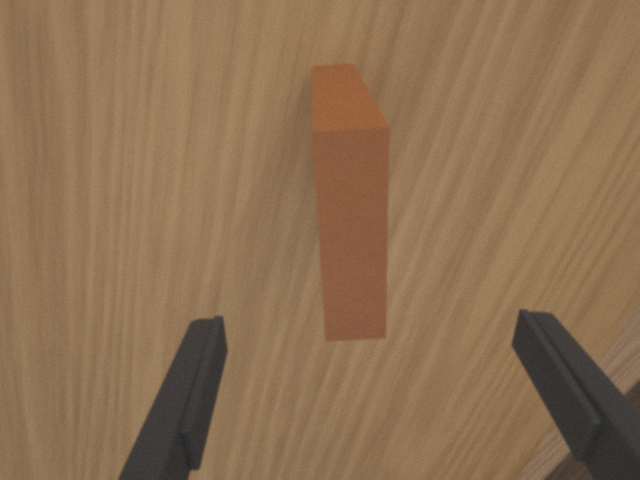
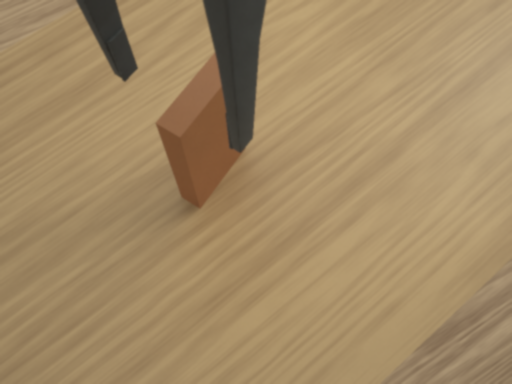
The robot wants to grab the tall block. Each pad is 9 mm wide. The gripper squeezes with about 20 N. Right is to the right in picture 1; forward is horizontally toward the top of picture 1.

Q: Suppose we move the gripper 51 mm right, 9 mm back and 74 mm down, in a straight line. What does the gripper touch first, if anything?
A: The tall block
